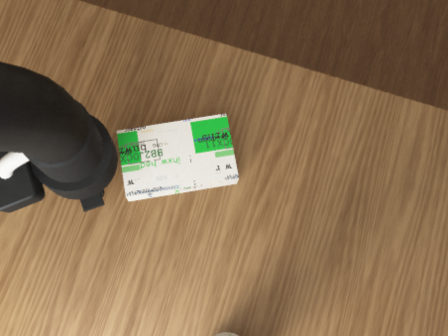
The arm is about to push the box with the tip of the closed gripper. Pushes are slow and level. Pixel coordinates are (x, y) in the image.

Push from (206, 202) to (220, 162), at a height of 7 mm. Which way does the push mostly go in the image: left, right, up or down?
up

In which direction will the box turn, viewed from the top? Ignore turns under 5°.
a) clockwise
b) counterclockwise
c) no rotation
b
